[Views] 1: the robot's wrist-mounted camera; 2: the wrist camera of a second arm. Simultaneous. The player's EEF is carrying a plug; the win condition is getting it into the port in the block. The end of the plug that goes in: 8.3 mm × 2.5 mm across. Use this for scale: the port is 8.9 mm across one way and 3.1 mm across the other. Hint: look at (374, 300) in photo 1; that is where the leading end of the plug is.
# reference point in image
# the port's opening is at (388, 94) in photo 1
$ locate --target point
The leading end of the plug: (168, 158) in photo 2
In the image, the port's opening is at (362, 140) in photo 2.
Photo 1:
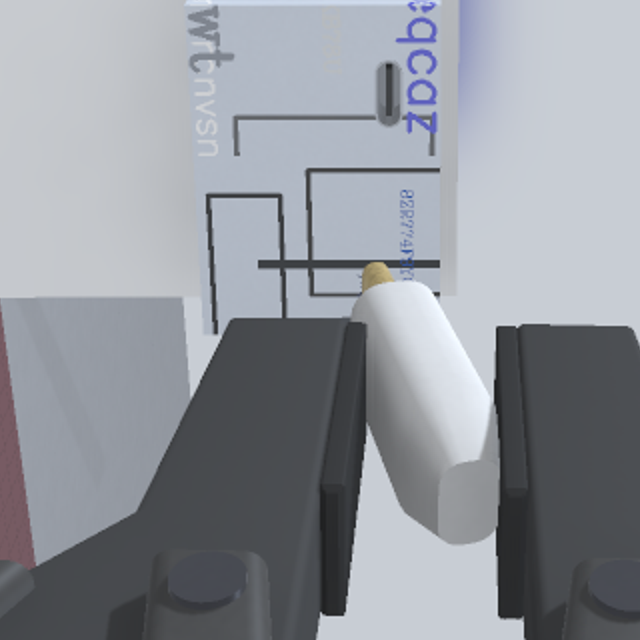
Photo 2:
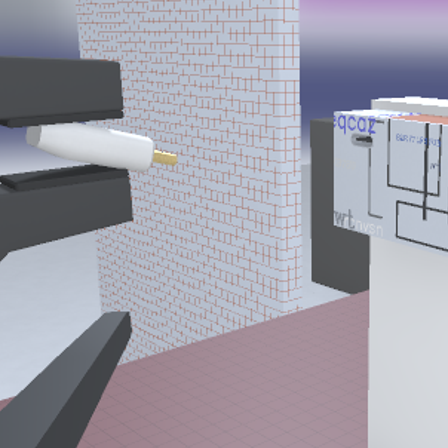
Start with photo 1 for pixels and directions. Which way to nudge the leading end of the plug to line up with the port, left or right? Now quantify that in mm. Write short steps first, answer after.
Tip at (374, 300), port at (388, 94)
Gap along the axis ≈ 58.8 mm
Pushed straight in, it lands at (390, 93)
Its miss has a component of 1.6 px right
Scale that way ≈ 7.55 px/mm
Offset = 1.6 / 7.55 = 0.2 mm
Answer: left, 0.2 mm
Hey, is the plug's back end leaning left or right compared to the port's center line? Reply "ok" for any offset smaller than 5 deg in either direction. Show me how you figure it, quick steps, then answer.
Tip at (374, 300)
30 mm back along its center line: (465, 494)
If it were straight, that would be at (359, 493)
The difference has a component of 106.0 px right
At about 13.68 px/mm, that's 106.0 / 13.68 = 7.7 mm
Its back end leans asin(7.7 / 30) = 15° that way, so its tip points left
Answer: right
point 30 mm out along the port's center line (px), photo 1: (381, 181)
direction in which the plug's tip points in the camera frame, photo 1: [-0.28, -0.35, 0.90]
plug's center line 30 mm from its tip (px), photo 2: (38, 134)
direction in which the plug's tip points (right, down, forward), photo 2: [0.70, 0.08, 0.71]
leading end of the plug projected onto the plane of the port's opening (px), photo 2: (361, 139)
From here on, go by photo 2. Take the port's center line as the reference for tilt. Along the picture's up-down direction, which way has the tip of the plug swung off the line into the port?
Downward
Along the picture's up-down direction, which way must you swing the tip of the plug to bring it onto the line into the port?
Upward
